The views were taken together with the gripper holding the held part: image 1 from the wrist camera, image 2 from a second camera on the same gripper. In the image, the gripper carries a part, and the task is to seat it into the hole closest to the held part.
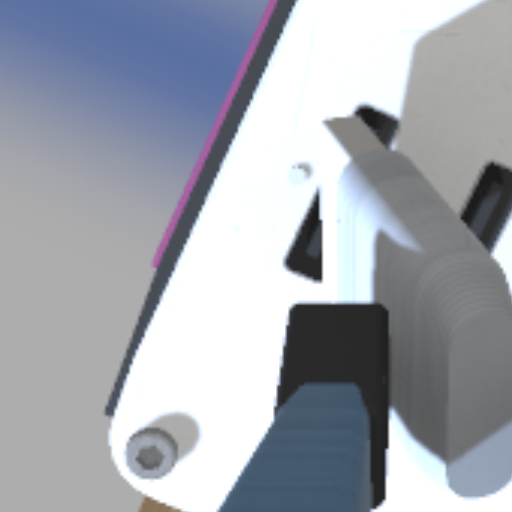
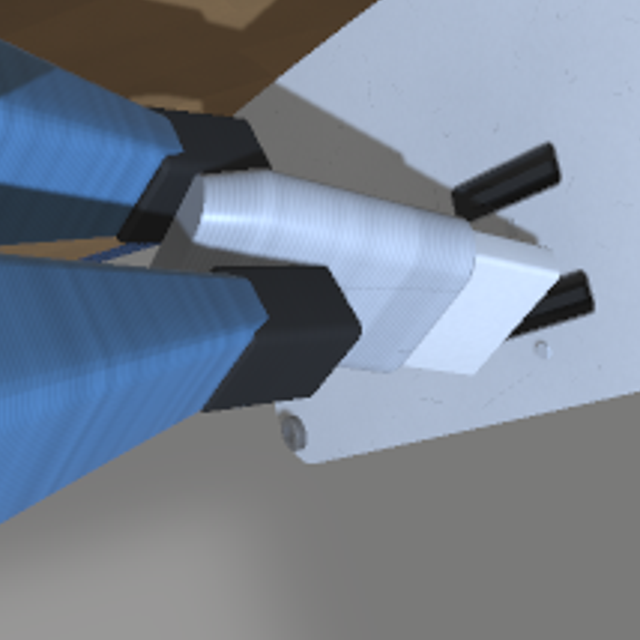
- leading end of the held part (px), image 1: x=341, y=204

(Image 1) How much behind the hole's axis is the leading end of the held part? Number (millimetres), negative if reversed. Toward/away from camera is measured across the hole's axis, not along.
-0.1
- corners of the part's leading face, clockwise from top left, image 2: x=551, y=245, x=563, y=276, x=472, y=378, x=463, y=348
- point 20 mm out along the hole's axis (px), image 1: x=337, y=259
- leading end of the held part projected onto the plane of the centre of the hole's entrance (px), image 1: x=341, y=193

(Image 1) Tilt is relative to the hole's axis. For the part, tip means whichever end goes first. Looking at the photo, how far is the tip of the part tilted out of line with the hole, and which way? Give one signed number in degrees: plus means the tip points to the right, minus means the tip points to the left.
-17°

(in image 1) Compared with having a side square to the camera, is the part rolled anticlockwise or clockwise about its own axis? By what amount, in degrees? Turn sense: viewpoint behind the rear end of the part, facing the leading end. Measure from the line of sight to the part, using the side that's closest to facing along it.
31° clockwise
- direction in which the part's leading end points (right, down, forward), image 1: [-0.34, -0.37, 0.86]
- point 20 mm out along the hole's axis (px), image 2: x=399, y=338
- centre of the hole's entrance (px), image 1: x=341, y=194
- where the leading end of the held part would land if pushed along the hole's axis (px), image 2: x=533, y=309
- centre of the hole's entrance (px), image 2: x=533, y=308

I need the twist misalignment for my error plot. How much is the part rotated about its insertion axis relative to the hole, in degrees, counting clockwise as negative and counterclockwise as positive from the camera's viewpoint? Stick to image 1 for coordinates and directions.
25°

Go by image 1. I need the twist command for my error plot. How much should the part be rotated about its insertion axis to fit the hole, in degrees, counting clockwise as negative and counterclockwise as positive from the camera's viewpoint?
-25°
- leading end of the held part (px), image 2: x=510, y=314

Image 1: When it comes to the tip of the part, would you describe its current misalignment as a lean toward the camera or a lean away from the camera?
Toward

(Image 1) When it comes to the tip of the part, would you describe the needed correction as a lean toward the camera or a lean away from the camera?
Away
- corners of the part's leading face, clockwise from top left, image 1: x=319, y=118, x=361, y=114, x=361, y=285, x=321, y=291
